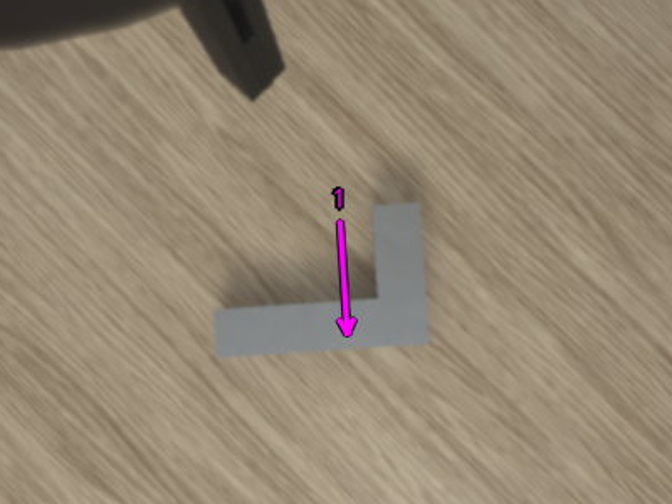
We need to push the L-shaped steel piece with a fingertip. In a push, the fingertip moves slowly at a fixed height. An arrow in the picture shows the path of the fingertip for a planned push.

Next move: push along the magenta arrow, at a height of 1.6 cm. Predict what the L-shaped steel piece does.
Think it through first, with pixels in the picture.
The push goes from (340, 222) to (347, 333).
In the picture, it goes mostly down.
The center of mass is at (345, 303).
The push's line passes through the center of mass.
Pushing down, through the center of mass, slides it with almost no turn.
Answer: It slides along with almost no turn.
